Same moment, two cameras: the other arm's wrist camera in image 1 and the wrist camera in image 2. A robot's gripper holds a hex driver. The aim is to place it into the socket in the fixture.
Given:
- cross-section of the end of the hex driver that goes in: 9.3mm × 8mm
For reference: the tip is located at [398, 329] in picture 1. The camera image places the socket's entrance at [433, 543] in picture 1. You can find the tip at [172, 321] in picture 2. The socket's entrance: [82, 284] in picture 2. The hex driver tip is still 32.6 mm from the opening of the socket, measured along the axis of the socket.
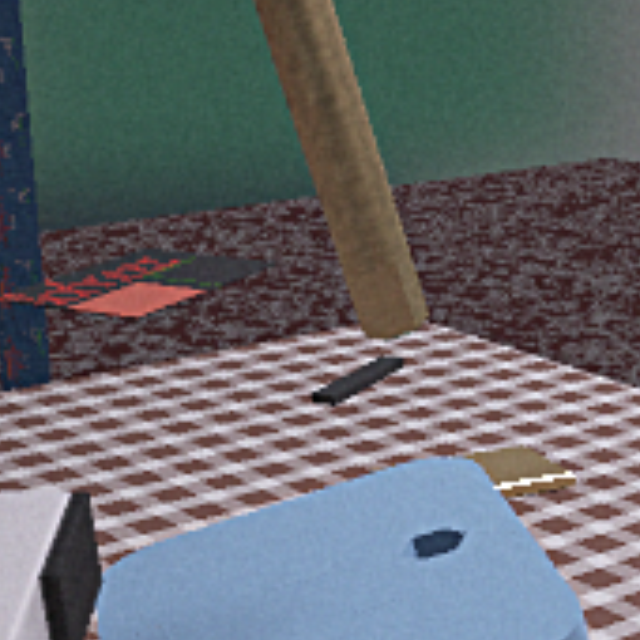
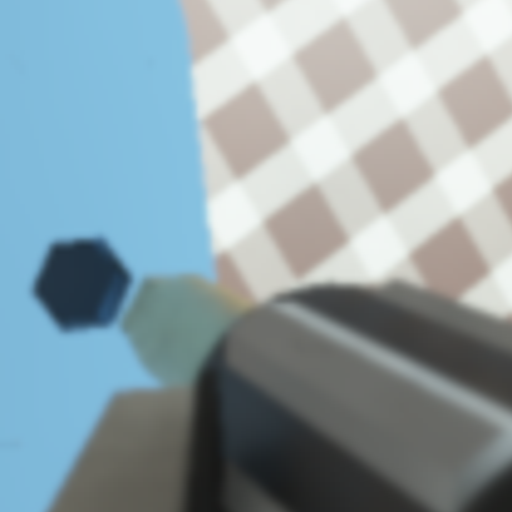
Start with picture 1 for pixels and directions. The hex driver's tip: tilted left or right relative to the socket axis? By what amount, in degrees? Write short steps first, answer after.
Tip at [398, 329]
30 mm back along its center line: [329, 115]
If it were straight, that would be at [338, 111]
The difference has a component of 9.6 px left
At about 7.81 px/mm, that's 9.6 / 7.81 = 1.2 mm
Its back end leans asin(1.2 / 30) = 2° that way, so its tip points right
So: right, 2°

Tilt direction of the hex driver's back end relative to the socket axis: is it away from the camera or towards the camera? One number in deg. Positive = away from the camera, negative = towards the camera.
-1

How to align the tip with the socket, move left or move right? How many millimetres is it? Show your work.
Tip at [398, 329], socket at [433, 543]
Gap along the axis ≈ 32.6 mm
Pushed straight in, it lands at [455, 541]
Its miss has a component of 21.8 px right
Scale that way ≈ 6.95 px/mm
Offset = 21.8 / 6.95 = 3.1 mm
So: left, 3.1 mm
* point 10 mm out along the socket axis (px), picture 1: [416, 481]
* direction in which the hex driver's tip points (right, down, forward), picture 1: [0.27, 0.86, 0.44]
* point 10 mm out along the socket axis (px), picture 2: [97, 290]
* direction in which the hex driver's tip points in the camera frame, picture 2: [-0.23, -0.08, 0.97]
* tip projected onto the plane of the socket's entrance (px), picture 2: [115, 298]

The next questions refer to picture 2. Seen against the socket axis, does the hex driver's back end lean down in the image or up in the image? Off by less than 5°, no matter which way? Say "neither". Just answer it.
neither
